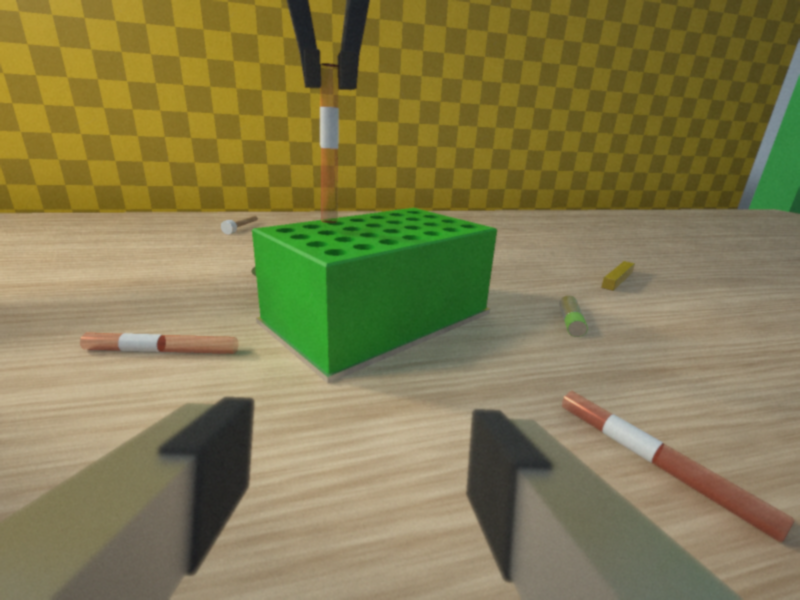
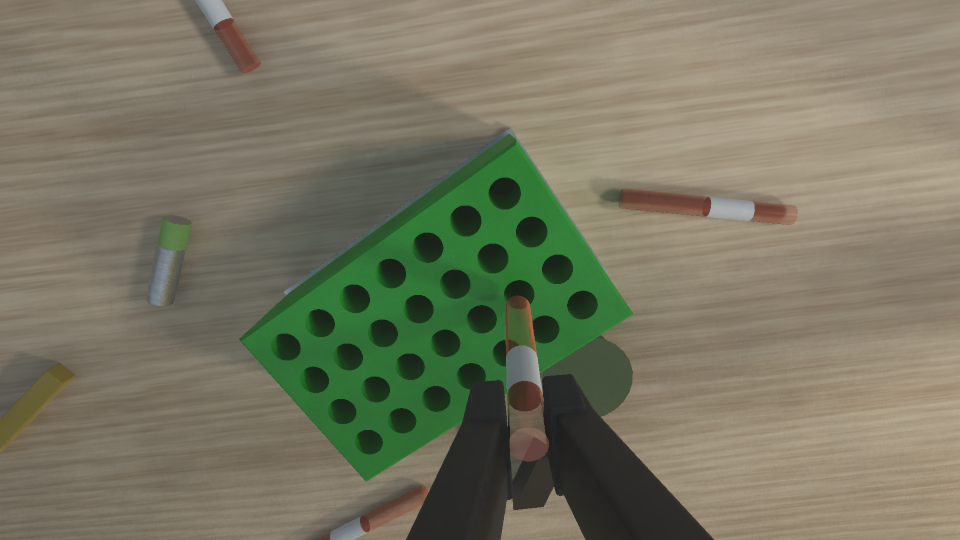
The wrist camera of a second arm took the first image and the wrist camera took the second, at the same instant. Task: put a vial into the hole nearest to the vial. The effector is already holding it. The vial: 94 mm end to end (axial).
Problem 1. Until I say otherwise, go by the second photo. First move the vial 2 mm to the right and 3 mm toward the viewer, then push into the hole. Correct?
No. Tilt the vial's tail end 3 degrees toward the viewer, pivoting on its tip. Then make that move, and guide it straight in.
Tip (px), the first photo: [329, 221]
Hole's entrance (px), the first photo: [327, 232]
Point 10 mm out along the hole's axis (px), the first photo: [327, 217]
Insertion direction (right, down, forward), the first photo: [-0.05, 0.92, 0.38]
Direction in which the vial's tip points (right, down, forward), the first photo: [-0.06, 0.94, 0.33]
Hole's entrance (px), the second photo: [519, 294]
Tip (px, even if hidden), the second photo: [517, 306]
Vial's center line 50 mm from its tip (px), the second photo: [522, 363]
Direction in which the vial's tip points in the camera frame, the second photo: [0.03, -0.33, 0.94]
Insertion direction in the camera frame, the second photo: [0.01, -0.28, 0.96]
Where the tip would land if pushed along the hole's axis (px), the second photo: [516, 301]
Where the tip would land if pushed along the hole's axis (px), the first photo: [329, 231]
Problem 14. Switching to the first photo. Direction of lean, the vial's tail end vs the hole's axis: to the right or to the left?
Right
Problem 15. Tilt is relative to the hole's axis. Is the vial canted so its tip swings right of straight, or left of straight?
Left
